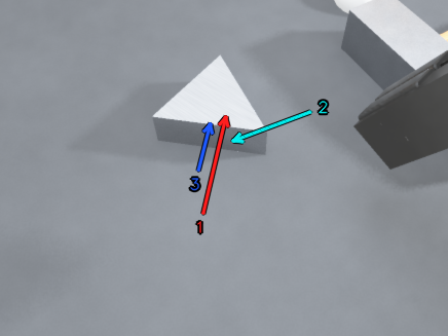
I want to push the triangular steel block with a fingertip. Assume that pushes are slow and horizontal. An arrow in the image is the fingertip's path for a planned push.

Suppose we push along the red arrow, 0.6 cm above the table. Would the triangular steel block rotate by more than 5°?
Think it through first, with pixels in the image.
The push goes from [203, 213] to [225, 117].
In the image, it goes mostly up.
The center of mass is at [214, 111]. Projected to the push's height, it's at [214, 116].
The push's line passes right of the center of mass.
Pushing up, right of the center of mass, turns it counterclockwise.
Answer: Yes
